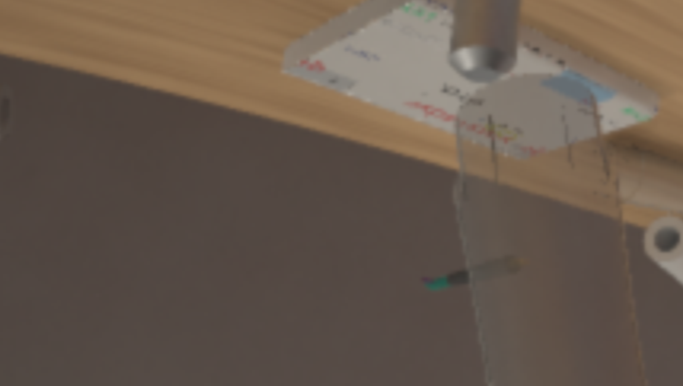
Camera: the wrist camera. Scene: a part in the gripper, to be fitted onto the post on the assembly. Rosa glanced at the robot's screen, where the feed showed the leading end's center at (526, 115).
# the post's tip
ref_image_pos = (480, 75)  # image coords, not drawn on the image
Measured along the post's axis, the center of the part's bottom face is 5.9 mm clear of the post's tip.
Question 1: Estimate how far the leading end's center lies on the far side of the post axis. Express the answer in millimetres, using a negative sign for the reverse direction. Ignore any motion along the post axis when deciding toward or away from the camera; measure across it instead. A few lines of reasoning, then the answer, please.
Leading end at (526, 115), post at (480, 75)
Gap along the axis ≈ 5.9 mm
Pushed straight on, it lands at (529, 72)
Its miss has a component of 5.2 px toward the camera
Scale that way ≈ 3.39 px/mm
Offset = 5.2 / 3.39 = 1.5 mm
So: -1.5
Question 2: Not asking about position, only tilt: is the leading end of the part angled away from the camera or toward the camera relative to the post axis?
Away
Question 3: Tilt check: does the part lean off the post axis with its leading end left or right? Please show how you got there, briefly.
Leading end at (526, 115)
30 mm back along its center line: (558, 330)
If it were straight, that would be at (511, 349)
The difference has a component of 43.2 px right
At about 8.68 px/mm, that's 43.2 / 8.68 = 5.0 mm
Its rear end leans asin(5.0 / 30) = 10° that way, so its leading end points left
So: Left
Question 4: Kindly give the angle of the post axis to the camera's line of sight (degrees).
64
